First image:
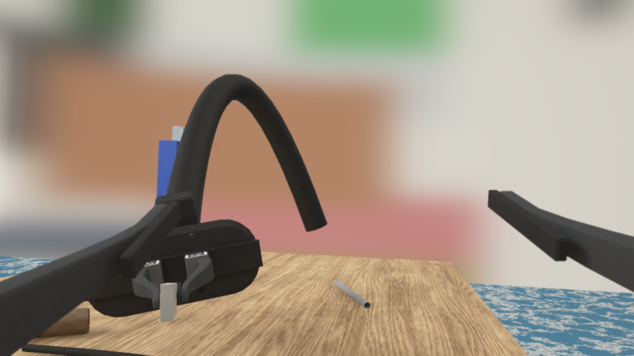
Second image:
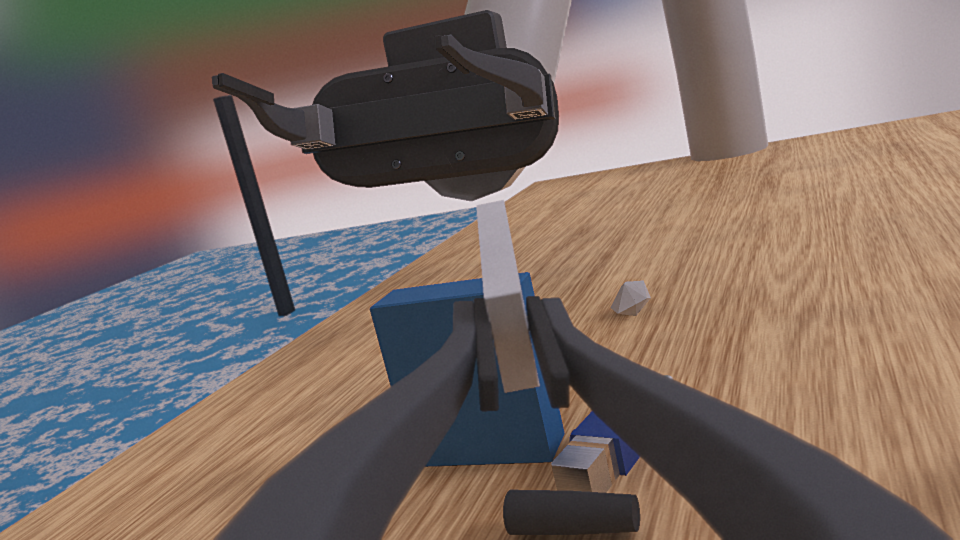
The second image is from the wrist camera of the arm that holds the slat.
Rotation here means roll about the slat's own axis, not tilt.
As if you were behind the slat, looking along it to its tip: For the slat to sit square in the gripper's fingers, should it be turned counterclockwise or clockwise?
Clockwise
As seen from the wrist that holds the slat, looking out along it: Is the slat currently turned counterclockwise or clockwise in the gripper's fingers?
Counterclockwise
